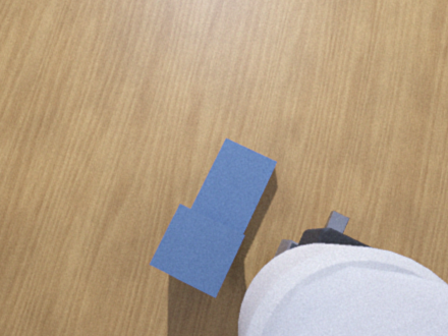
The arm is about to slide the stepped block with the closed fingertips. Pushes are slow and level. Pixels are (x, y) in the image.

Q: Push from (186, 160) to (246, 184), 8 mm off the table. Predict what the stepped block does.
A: It slides, and turns clockwise by about 40° (seen from above).
